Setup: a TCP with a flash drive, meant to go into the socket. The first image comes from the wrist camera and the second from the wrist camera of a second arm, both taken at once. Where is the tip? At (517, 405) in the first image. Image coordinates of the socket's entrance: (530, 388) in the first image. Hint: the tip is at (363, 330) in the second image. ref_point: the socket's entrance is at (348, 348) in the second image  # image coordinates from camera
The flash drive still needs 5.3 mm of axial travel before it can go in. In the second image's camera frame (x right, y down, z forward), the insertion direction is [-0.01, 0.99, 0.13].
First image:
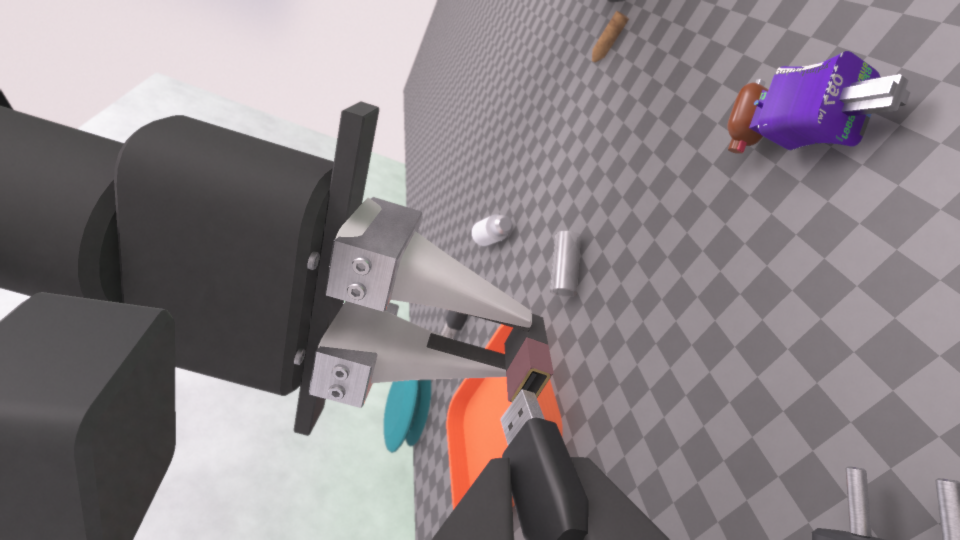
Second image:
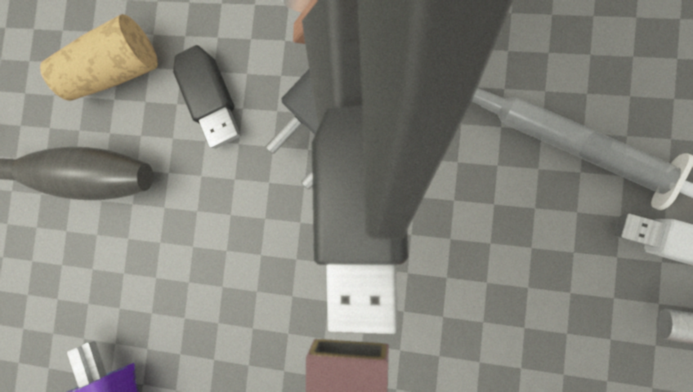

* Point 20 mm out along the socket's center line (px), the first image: (537, 444)
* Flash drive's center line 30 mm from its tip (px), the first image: (550, 503)
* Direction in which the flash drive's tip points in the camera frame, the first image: [-0.21, -0.49, 0.85]
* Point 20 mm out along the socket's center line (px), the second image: (349, 245)
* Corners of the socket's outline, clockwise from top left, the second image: (318, 340), (382, 345), (380, 357), (313, 352)
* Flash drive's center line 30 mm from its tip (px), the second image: (359, 163)
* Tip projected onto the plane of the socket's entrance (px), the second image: (363, 358)
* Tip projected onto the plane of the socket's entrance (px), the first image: (515, 392)
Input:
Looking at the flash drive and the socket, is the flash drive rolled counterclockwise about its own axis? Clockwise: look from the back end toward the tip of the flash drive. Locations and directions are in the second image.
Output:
No
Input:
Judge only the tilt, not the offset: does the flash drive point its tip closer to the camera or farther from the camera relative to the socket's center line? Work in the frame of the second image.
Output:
Closer
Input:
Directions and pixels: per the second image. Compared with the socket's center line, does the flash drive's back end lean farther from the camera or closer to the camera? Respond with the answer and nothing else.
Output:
Farther
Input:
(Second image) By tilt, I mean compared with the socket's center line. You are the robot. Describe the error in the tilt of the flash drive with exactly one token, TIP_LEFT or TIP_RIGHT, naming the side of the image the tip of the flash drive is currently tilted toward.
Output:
TIP_RIGHT
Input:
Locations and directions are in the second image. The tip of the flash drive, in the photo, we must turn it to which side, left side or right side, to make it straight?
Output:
left
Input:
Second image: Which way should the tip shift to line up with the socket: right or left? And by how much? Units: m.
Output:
Left, 0.003 m
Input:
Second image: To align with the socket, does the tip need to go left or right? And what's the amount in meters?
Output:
Left, 0.003 m
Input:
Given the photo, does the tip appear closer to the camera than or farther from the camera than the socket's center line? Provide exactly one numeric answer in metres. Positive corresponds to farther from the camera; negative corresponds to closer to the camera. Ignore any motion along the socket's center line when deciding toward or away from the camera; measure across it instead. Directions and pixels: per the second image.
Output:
-0.003
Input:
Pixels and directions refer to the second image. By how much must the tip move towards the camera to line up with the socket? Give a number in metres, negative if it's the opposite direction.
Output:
-0.003
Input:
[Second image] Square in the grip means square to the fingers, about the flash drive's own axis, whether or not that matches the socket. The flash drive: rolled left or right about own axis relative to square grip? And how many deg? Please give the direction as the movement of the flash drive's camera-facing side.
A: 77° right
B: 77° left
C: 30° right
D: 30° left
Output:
D
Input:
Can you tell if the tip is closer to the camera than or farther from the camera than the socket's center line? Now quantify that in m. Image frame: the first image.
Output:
Farther, 0.001 m
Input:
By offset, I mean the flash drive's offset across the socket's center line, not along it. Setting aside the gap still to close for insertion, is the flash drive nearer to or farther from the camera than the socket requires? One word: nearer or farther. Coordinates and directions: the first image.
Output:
farther
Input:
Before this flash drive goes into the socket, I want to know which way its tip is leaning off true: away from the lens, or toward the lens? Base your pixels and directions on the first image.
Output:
Toward the lens
